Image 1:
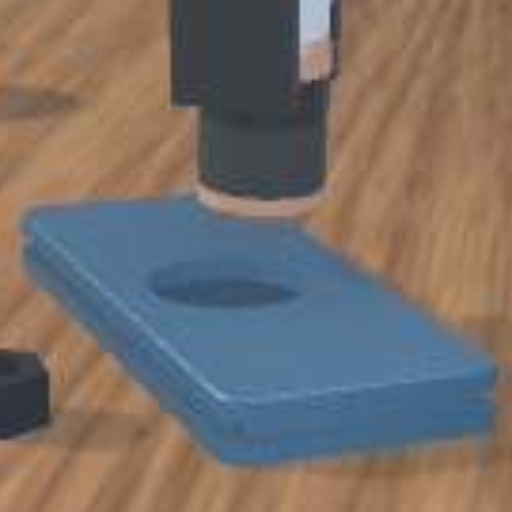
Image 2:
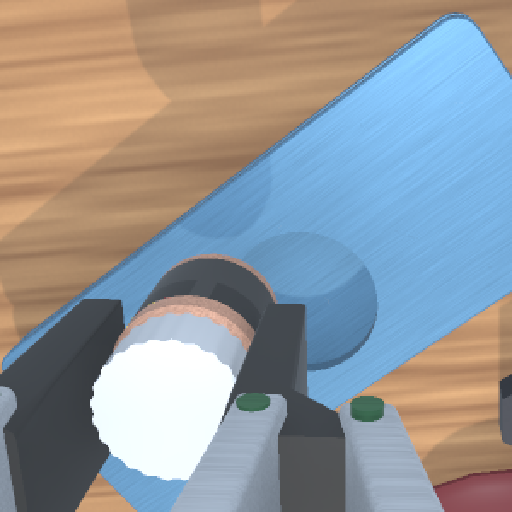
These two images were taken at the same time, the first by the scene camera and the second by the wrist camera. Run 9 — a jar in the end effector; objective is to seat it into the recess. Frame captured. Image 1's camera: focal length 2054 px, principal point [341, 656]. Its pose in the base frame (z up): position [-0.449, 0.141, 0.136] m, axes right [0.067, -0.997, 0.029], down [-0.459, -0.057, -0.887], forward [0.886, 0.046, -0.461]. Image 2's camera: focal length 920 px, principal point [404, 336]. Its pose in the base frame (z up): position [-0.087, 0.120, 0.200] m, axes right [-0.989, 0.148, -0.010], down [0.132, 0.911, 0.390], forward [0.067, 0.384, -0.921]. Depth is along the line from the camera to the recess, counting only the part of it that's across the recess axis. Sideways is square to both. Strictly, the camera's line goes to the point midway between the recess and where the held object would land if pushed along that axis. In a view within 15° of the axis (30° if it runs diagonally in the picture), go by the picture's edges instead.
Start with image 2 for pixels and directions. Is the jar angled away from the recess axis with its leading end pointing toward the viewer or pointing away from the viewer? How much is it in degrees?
Away, 3 degrees
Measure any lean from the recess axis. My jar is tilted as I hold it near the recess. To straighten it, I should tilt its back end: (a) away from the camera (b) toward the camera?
a
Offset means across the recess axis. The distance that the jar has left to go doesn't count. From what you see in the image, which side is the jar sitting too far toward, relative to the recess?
The left
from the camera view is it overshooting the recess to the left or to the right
to the left
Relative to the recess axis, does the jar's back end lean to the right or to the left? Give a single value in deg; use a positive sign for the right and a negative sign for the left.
1
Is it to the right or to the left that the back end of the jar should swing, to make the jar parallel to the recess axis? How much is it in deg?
Left, 1 degree
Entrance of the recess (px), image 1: [226, 282]
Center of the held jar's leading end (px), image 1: [260, 205]
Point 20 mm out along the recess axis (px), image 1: [227, 183]
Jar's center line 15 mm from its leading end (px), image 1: [262, 132]
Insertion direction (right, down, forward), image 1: [-0.03, 0.89, 0.46]
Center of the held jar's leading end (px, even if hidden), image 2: [217, 312]
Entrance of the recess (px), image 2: [303, 303]
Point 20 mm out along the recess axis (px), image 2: [292, 339]
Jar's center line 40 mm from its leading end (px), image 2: [179, 392]
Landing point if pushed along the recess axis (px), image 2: [227, 292]
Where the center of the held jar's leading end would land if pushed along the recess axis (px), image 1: [259, 261]
